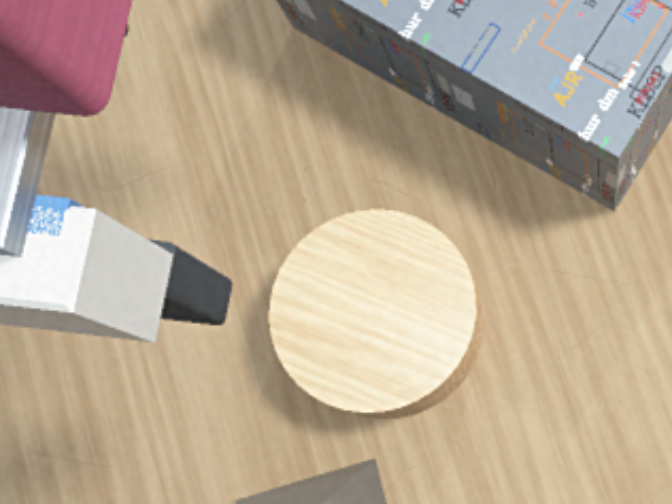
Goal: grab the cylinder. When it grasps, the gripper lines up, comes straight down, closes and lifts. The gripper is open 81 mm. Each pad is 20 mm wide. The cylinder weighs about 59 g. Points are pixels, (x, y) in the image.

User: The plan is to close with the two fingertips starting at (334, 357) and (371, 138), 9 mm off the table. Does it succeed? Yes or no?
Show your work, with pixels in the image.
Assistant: Way in: a finger hits the cylinder at (353, 358).
Answer: No
